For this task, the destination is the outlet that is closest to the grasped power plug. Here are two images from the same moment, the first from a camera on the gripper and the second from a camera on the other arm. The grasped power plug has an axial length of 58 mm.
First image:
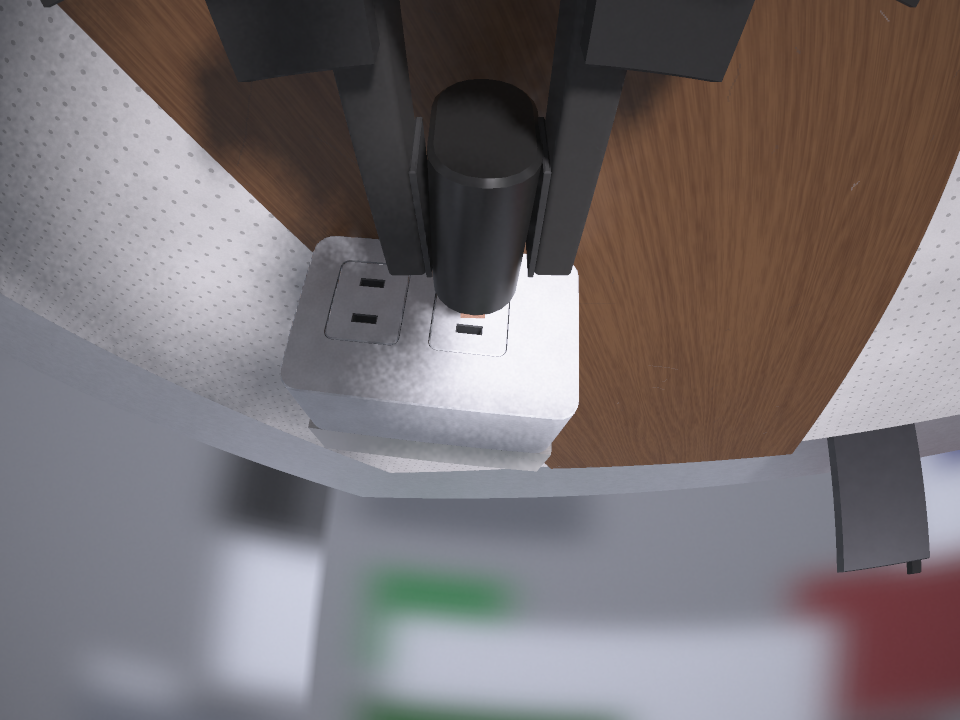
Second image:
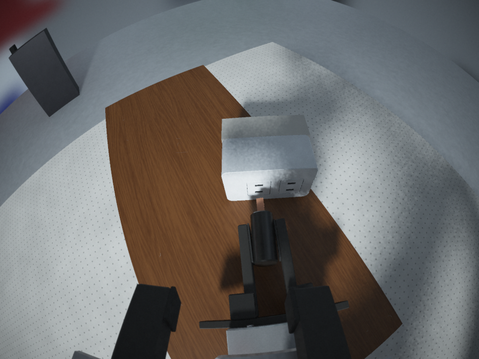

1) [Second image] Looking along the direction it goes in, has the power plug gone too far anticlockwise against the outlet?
Yes
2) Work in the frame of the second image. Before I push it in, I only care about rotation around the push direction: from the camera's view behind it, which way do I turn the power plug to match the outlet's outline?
Clockwise
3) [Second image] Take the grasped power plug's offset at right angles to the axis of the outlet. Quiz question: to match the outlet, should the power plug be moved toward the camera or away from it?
Away from it
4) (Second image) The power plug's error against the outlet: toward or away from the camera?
Toward
